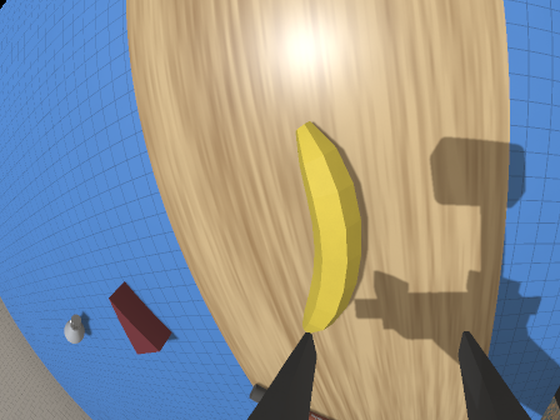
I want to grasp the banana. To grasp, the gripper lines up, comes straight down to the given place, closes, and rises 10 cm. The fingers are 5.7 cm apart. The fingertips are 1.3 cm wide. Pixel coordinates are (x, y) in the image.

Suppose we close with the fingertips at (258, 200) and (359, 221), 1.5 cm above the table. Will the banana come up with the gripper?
No
